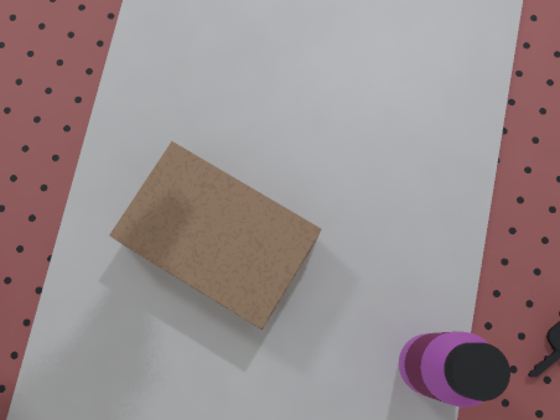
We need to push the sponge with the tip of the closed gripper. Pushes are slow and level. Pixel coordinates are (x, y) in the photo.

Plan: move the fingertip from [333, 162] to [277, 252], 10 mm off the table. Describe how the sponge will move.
It slides, and turns clockwise by about 25° (seen from above).
